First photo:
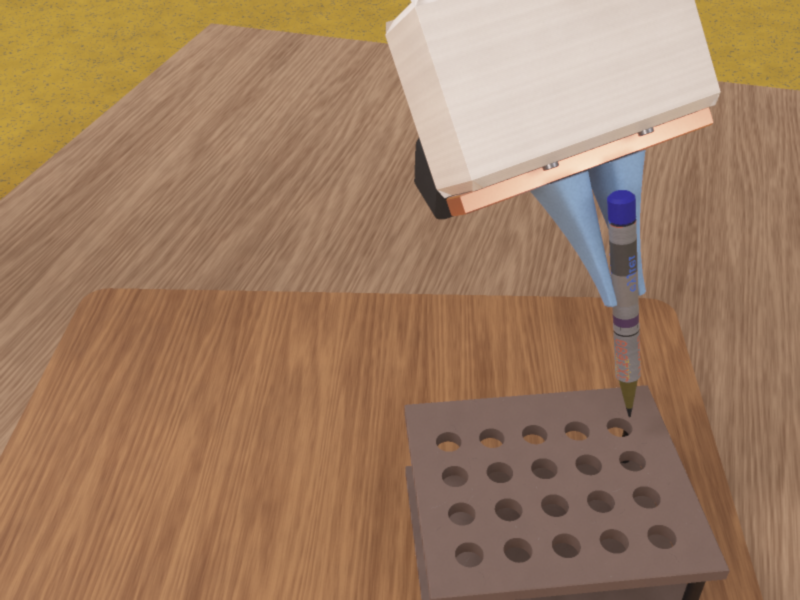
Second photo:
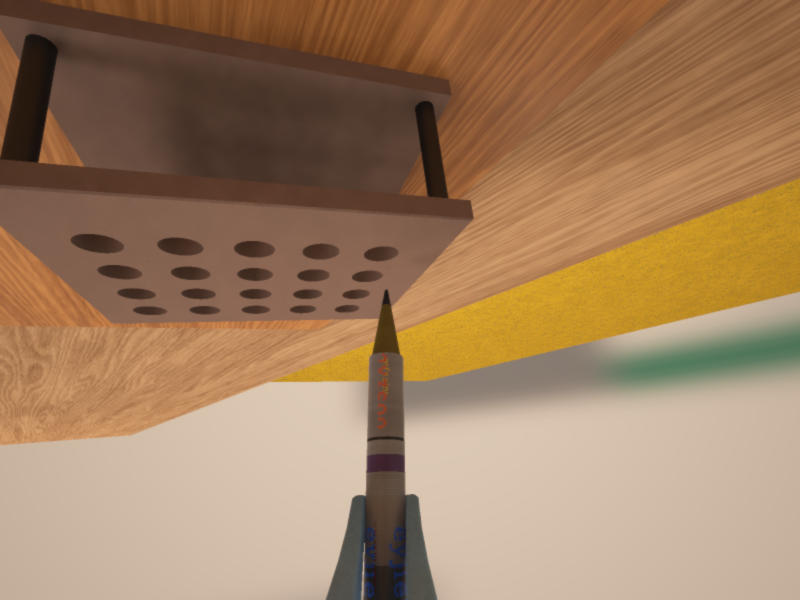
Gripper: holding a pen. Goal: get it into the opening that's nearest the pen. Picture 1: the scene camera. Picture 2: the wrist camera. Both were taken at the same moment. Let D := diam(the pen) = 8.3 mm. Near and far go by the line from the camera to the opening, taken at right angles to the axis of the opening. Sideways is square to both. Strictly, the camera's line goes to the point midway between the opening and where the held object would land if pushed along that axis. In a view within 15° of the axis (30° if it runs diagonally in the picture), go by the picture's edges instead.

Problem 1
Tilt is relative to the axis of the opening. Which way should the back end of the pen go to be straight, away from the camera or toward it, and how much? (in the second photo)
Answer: Away from the camera, 10 degrees.

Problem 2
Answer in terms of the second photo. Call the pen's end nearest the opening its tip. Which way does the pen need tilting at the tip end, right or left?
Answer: Left

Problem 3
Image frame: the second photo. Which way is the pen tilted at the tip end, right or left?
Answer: Right

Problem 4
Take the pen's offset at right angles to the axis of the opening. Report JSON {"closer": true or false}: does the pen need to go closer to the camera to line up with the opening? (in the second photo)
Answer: {"closer": true}
